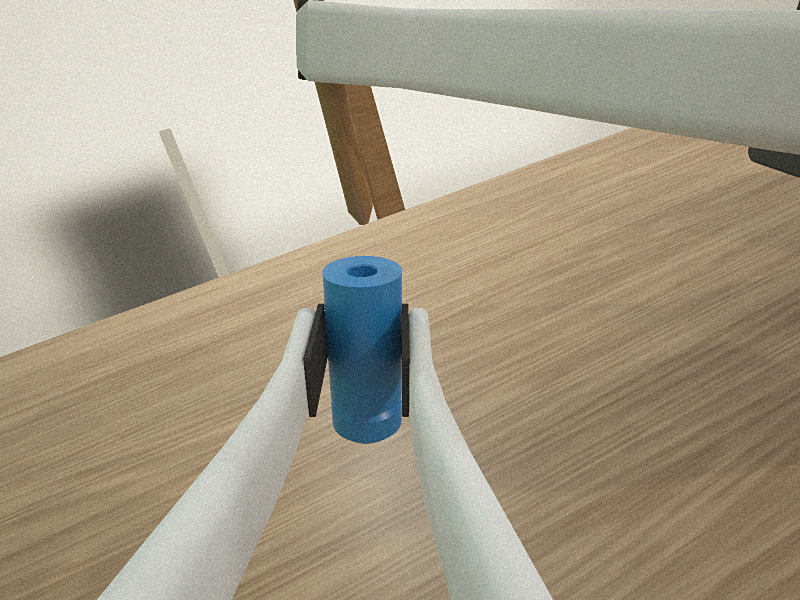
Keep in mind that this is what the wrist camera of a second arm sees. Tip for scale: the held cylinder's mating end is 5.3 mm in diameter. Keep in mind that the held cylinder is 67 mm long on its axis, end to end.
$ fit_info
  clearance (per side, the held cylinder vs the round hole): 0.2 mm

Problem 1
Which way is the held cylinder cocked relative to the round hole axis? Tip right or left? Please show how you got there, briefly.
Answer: Tip at [364, 223]
20 mm back along its center line: [339, 125]
If it were straight, that would be at [361, 122]
The difference has a component of 21.3 px left
At about 5.26 px/mm, that's 21.3 / 5.26 = 4.0 mm
Its tail end leans asin(4.0 / 20) = 12° that way, so its tip points right
Answer: Right

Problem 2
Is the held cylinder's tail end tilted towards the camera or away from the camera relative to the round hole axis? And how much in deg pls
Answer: 0°

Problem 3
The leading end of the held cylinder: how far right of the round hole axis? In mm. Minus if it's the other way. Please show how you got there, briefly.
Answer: Tip at [364, 223], round hole at [362, 270]
Gap along the axis ≈ 5.1 mm
Pushed straight in, it lands at [364, 246]
Its miss has a component of 3.2 px right
Scale that way ≈ 5.0 px/mm
Offset = 3.2 / 5.0 = 0.6 mm
Answer: 0.6

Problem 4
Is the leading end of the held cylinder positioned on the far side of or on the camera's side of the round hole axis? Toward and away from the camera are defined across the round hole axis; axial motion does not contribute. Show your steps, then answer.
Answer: Tip at [364, 223], round hole at [362, 270]
Gap along the axis ≈ 5.1 mm
Pushed straight in, it lands at [364, 246]
Its miss has a component of 23.9 px away from the camera
Scale that way ≈ 1.86 px/mm
Offset = 23.9 / 1.86 = 12.8 mm
Answer: Far side
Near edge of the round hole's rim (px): [362, 276]
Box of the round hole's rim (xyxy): [347, 264, 377, 276]
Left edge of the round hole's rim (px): [347, 270]
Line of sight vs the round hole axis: 67°
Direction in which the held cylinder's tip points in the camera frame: [0.20, 0.87, 0.45]
